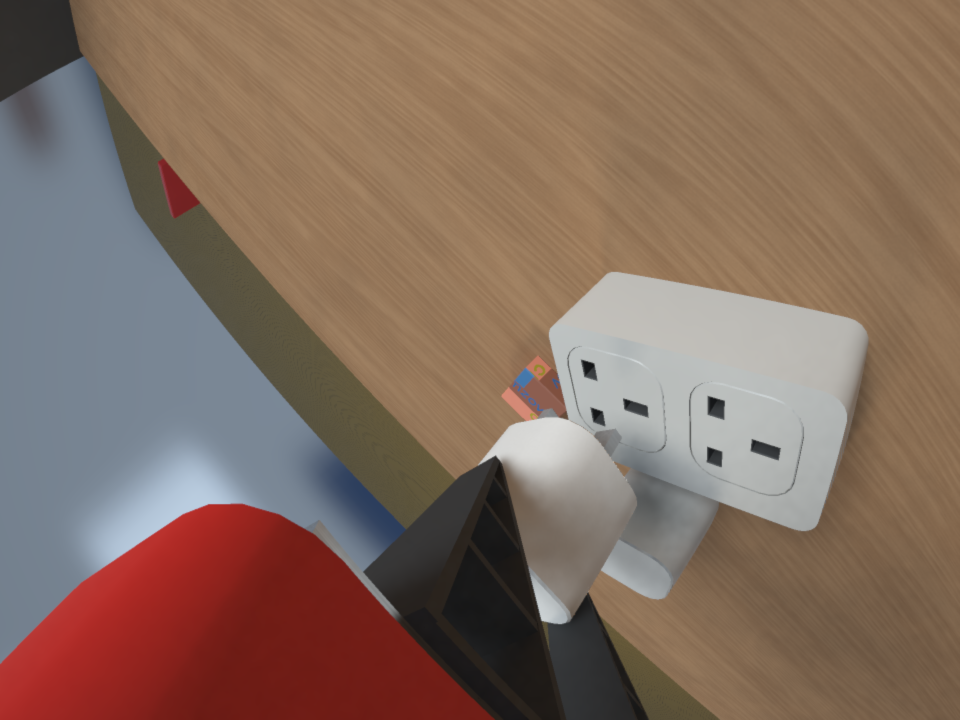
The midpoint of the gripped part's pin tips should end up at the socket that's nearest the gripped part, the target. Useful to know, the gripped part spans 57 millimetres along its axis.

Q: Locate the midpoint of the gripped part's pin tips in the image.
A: (592, 436)
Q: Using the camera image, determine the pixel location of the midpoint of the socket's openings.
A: (616, 401)
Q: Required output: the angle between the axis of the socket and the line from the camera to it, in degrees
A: 54 deg
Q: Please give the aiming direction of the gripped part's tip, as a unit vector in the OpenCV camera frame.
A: [0.56, -0.60, 0.57]
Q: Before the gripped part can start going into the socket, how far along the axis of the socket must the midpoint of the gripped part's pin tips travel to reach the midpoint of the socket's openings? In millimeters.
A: 17 mm
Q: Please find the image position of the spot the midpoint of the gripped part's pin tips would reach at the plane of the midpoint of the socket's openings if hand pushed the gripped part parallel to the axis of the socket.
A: (619, 402)
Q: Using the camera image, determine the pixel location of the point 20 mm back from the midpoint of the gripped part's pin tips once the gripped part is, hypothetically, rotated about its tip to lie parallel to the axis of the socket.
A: (556, 479)
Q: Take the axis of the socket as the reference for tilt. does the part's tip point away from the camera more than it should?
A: yes
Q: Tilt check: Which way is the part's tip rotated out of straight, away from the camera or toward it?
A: The tip is rotated 4° away from the camera.
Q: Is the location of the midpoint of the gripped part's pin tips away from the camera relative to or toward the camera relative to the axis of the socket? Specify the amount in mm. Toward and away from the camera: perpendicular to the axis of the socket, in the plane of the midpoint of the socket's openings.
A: Toward, 1 mm
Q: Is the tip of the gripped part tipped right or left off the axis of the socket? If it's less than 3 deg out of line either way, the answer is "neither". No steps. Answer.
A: Left
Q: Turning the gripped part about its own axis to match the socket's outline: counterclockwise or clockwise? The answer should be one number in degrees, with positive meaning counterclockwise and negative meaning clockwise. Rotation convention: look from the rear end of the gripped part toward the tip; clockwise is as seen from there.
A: -27
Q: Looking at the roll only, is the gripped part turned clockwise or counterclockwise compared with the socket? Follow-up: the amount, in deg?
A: Counterclockwise, 27 deg
